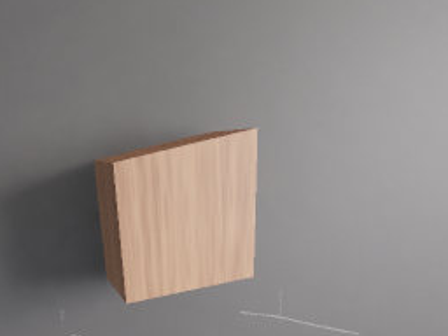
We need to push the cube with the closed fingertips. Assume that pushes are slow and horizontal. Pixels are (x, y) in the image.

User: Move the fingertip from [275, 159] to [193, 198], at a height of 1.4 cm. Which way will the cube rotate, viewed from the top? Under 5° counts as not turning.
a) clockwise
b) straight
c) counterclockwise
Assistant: b
